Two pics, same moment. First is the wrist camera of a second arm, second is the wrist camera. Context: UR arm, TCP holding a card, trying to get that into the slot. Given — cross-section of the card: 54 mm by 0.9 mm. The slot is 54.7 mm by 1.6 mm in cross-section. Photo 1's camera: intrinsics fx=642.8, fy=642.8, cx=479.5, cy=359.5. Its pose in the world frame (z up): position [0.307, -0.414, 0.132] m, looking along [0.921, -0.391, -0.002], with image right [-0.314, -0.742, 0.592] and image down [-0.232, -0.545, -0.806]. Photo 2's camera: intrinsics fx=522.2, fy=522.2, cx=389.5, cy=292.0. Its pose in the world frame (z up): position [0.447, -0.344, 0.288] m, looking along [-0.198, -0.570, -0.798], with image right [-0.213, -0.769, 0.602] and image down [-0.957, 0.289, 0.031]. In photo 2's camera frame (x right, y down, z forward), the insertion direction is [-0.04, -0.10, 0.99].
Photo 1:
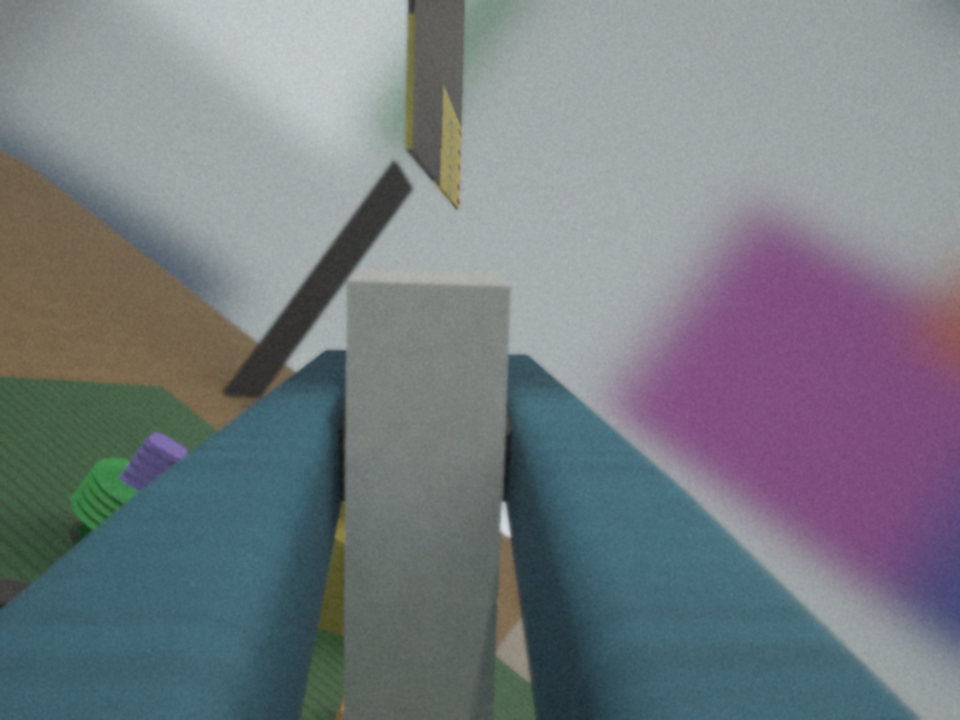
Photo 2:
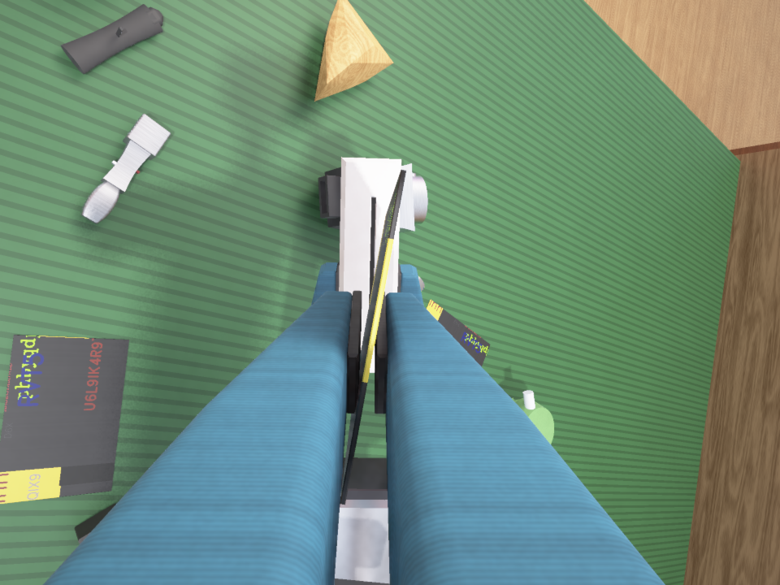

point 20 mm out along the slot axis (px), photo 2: (372,281)
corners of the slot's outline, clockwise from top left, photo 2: (371,198), (376,199), (372,352), (367,352)
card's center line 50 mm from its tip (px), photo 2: (371,315)
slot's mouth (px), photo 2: (371,276)
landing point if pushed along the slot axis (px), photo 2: (371,294)
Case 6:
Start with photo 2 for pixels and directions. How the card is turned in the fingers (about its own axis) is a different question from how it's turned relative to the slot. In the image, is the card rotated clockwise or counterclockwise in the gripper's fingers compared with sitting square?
clockwise
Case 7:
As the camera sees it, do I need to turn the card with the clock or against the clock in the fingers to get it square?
against
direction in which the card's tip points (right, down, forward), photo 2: [-0.04, -0.06, 1.00]
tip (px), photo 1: (439,188)
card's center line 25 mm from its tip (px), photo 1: (442,29)
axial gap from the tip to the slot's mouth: 13.4 mm
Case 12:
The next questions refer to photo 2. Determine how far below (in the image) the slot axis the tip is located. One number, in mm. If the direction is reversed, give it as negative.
6.2
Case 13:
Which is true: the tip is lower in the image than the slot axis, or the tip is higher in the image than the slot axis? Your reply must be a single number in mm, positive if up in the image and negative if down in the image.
-6.2
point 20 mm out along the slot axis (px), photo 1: (439,153)
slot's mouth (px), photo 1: (436,270)
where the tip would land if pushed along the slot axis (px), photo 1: (437,270)
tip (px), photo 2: (371,299)
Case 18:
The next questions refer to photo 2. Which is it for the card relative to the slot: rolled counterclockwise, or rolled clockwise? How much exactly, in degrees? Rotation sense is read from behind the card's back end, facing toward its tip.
clockwise, 9°
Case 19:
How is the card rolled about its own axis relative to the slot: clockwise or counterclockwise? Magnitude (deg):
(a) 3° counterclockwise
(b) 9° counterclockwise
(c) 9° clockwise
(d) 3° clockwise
c
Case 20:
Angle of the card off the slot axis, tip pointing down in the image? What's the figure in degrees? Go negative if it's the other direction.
2
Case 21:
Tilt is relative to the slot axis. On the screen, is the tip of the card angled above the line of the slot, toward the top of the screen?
No
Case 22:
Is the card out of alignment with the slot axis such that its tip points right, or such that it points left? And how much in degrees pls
0°
